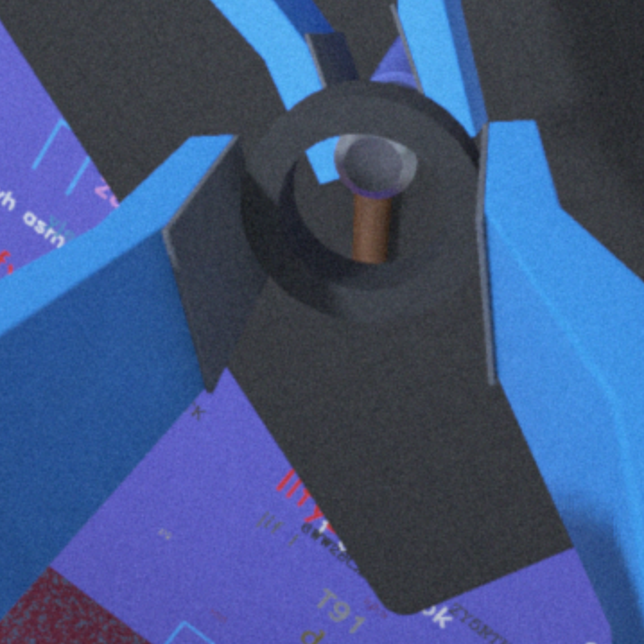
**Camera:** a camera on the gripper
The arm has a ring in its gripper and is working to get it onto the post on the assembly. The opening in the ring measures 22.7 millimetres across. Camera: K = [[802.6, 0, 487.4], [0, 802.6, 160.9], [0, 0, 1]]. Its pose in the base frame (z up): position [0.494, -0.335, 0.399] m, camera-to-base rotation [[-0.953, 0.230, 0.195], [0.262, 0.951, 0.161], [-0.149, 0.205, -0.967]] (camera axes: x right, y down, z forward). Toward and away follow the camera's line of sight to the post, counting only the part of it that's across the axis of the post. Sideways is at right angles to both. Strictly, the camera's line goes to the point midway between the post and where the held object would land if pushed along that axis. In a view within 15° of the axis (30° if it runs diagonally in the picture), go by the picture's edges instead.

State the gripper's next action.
It's lined up and straight, so slide it straight on.

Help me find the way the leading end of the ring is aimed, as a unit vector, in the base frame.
[0.07, -0.18, -0.98]

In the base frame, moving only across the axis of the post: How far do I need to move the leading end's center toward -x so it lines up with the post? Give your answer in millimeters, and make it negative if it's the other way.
-1.7
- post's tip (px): (373, 165)
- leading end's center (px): (373, 192)
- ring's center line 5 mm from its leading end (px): (367, 206)
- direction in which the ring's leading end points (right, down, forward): [0.03, -0.35, 0.94]
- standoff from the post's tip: 10.9 mm
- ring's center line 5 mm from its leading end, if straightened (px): (367, 206)
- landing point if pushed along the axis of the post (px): (384, 164)
